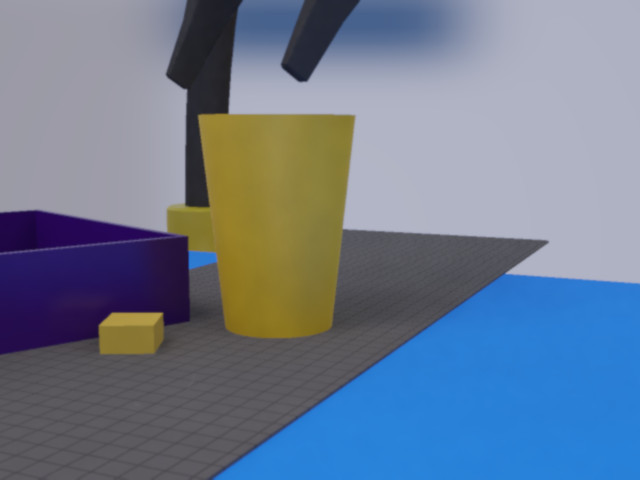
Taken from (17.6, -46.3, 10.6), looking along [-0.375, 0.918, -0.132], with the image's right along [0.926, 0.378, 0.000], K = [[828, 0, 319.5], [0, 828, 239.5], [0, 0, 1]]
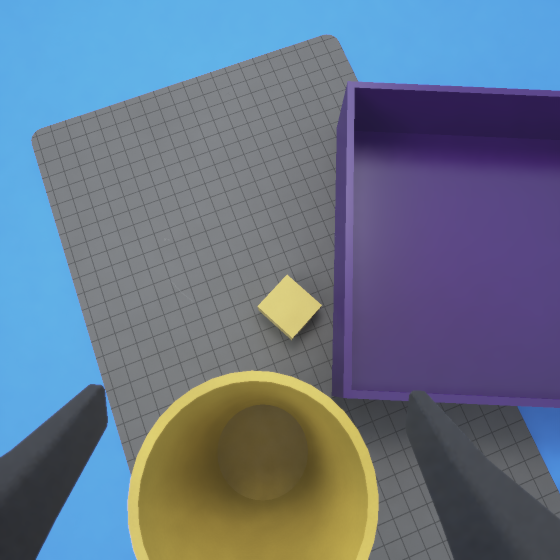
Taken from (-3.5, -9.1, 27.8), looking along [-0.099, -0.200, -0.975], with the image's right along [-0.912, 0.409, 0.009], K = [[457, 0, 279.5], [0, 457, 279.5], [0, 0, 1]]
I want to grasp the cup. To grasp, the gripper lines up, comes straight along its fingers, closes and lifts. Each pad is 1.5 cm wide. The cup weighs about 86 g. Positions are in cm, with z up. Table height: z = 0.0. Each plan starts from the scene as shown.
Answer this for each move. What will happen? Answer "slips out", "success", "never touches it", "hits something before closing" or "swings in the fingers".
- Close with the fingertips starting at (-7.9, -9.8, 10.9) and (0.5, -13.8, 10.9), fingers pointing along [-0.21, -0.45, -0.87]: never touches it
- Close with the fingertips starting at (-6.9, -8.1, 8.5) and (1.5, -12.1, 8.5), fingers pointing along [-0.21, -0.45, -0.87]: success
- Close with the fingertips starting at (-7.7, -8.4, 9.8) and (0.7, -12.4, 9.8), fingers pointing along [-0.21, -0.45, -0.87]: slips out
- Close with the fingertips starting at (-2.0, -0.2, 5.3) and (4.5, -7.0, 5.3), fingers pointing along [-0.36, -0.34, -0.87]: slips out
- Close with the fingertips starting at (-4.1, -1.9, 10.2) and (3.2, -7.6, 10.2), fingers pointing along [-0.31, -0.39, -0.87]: success
